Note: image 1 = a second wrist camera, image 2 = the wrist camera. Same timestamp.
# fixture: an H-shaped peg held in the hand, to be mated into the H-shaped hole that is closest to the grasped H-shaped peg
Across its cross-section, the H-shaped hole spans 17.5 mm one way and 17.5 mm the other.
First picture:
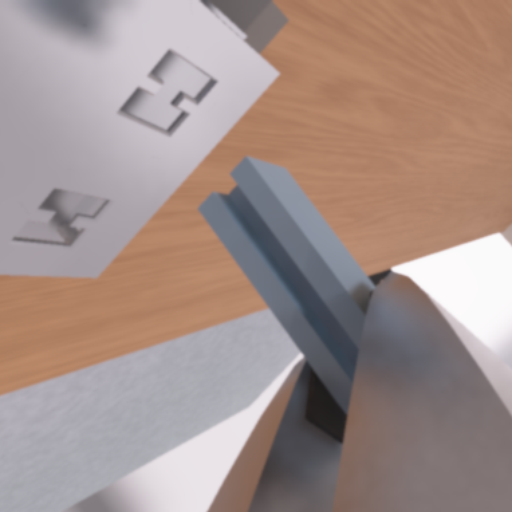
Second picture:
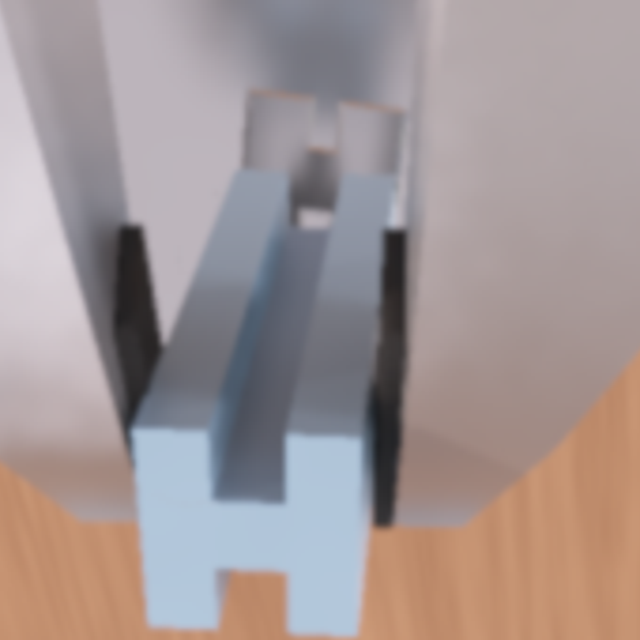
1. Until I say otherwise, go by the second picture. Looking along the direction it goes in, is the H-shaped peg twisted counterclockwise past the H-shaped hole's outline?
Yes.
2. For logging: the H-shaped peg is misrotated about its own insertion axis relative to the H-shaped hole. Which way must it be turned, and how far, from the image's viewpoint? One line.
clockwise 6 degrees
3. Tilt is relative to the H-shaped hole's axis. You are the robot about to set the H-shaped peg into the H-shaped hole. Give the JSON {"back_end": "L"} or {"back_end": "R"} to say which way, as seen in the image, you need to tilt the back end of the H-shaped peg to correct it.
{"back_end": "R"}
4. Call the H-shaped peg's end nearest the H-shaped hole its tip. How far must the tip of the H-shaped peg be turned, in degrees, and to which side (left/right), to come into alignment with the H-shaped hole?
4 degrees, left
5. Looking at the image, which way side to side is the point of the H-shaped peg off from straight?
Right
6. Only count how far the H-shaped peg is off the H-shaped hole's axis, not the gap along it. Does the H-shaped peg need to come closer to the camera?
No.
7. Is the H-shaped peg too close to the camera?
Yes.
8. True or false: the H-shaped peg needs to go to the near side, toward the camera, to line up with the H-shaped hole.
False
